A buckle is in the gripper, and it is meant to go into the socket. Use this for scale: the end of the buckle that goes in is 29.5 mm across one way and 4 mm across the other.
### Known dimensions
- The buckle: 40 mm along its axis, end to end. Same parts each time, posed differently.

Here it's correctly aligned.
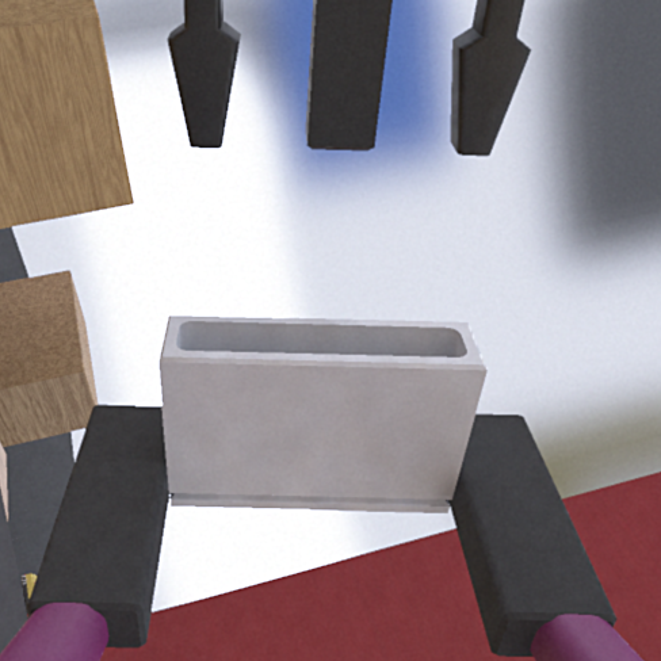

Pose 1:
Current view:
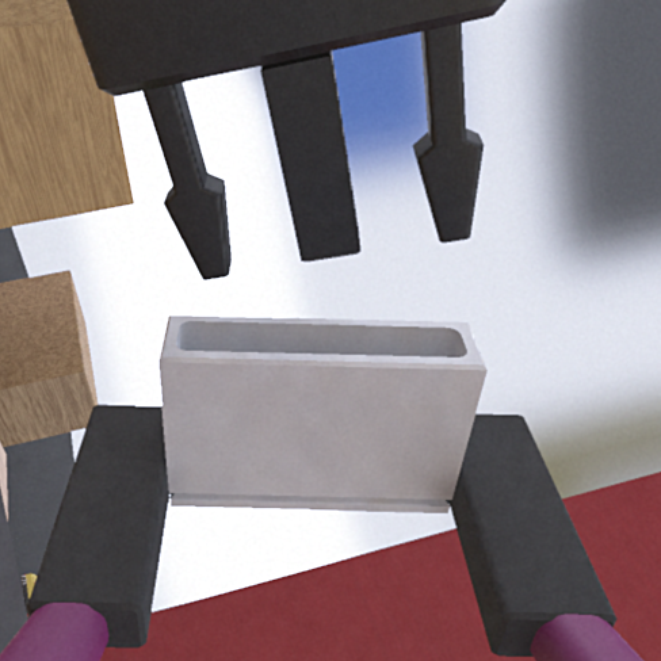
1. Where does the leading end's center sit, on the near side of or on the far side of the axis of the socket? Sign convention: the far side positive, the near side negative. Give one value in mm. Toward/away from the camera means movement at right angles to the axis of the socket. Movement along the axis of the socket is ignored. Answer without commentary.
+0.4
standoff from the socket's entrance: 10.4 mm

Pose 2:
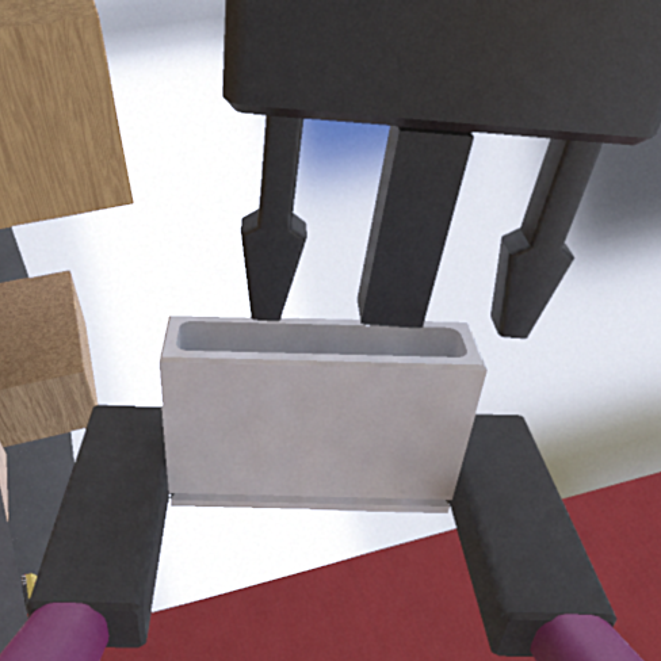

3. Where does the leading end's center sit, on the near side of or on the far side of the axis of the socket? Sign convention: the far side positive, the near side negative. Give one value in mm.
-4.7
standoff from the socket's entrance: 6.6 mm

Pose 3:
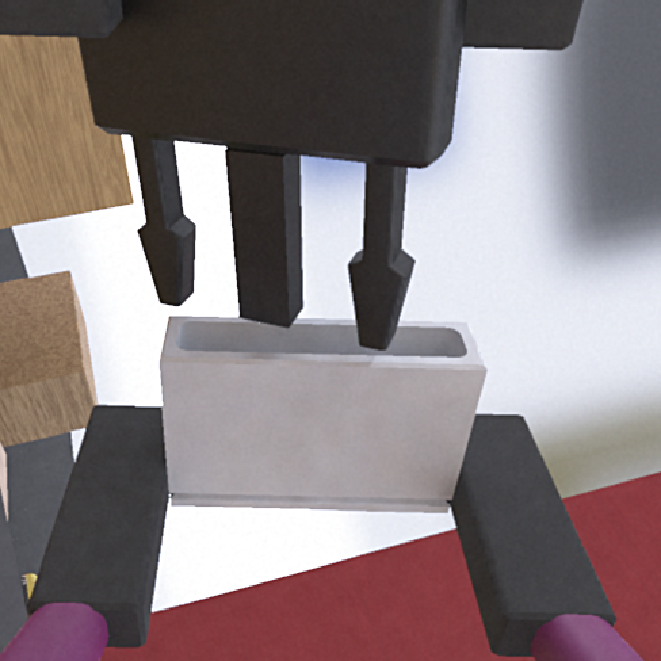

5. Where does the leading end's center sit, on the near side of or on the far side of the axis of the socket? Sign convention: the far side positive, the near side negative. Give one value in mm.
+0.9
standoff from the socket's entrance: 1.9 mm

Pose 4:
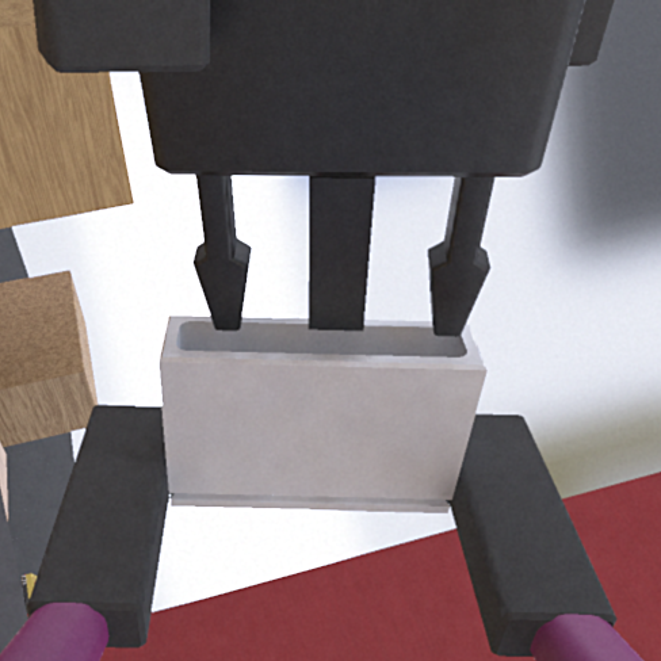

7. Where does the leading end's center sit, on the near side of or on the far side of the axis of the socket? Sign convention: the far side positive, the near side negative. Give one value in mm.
+2.0
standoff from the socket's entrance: 1.1 mm

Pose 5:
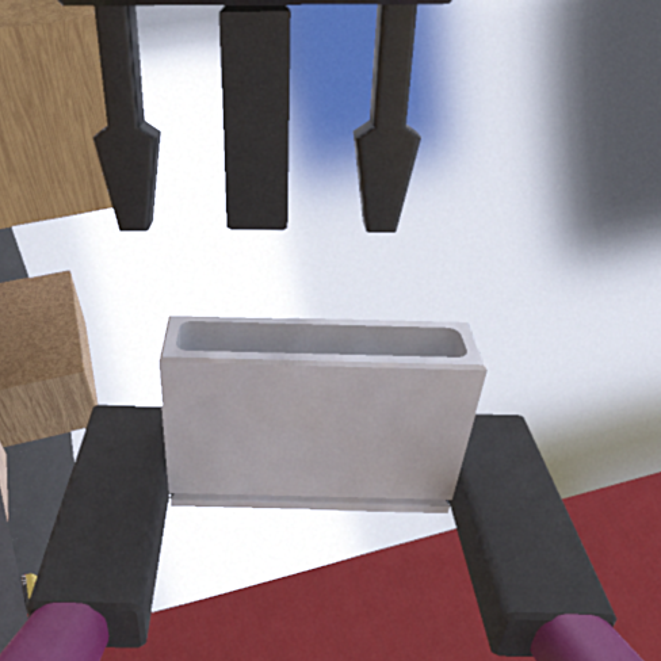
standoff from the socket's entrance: 13.0 mm

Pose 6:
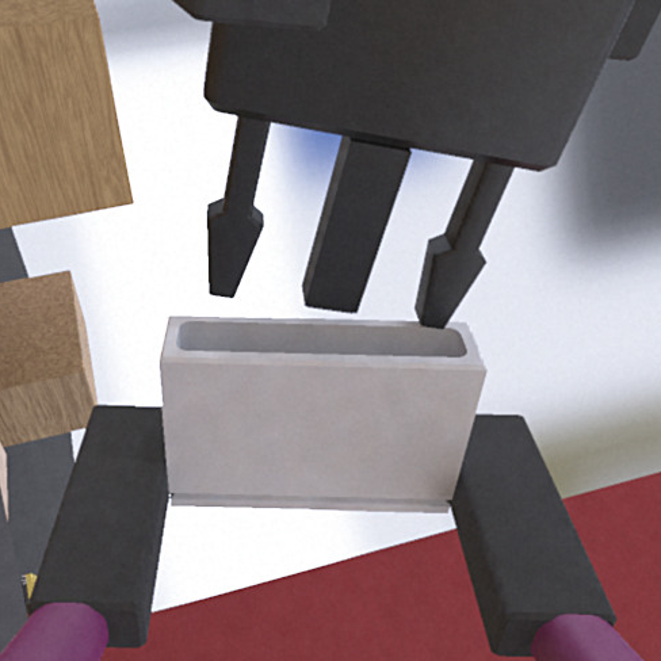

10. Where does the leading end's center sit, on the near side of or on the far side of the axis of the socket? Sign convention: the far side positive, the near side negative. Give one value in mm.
+3.4
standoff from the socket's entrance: 2.4 mm
